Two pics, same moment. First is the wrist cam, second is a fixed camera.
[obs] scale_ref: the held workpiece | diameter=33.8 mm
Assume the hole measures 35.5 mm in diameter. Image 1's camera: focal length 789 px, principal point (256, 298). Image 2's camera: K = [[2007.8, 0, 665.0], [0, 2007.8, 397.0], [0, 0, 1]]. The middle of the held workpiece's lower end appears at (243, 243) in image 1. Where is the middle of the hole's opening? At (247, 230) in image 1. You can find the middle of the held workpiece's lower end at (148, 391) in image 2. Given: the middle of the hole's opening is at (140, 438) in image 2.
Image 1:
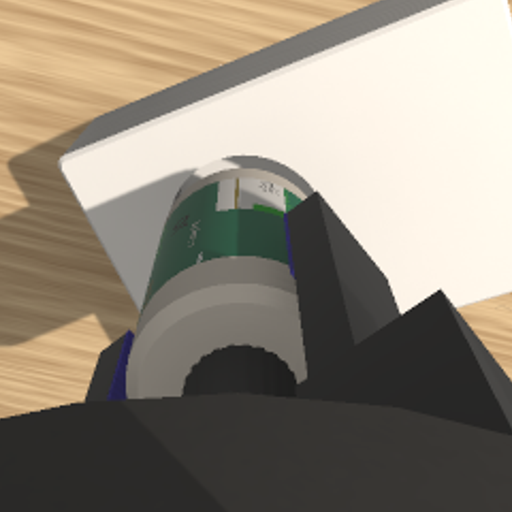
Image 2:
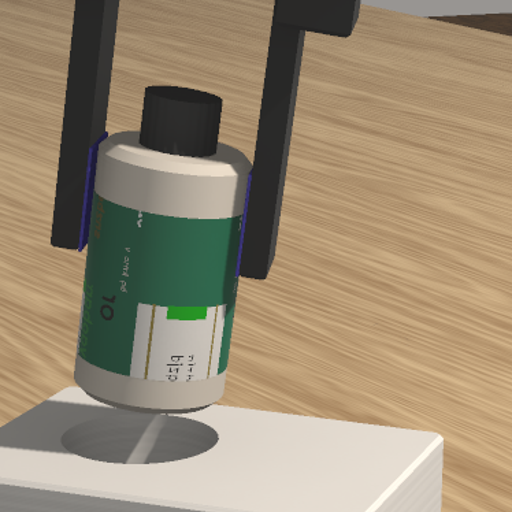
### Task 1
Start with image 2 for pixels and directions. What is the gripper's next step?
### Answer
Tilt the held workpiece's tail end 7 degrees left, pivoting on its leading end. Shift the held workpiece 2 mm left and 1 mm to the near side. Then push it straight in.
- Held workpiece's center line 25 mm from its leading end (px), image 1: (242, 295)
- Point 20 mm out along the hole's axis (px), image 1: (237, 273)
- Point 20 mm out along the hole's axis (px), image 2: (139, 355)
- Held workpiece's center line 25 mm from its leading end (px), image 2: (160, 288)
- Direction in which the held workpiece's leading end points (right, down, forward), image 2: [-0.19, 0.94, 0.29]
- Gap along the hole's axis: 11 mm
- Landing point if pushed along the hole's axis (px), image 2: (148, 435)
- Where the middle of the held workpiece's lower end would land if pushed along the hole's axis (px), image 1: (248, 221)
